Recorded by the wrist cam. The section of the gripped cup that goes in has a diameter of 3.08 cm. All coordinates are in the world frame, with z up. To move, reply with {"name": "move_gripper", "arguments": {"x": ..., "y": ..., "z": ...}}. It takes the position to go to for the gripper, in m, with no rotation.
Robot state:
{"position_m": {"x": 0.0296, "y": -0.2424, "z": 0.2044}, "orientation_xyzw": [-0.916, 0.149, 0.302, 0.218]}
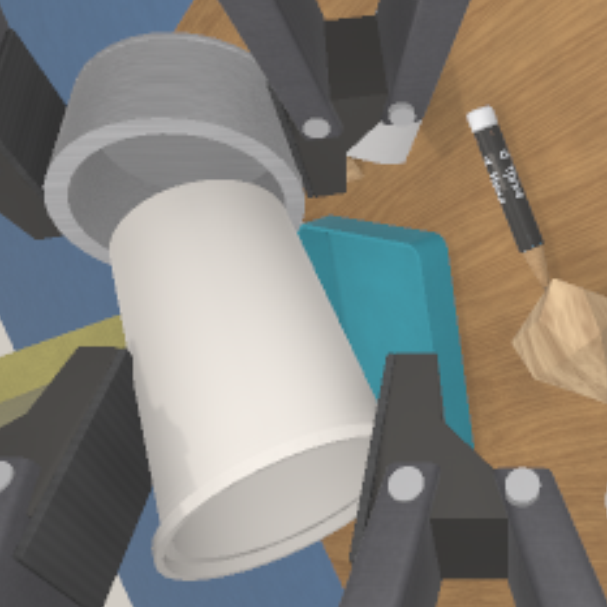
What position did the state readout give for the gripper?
{"x": 0.0296, "y": -0.2424, "z": 0.2044}
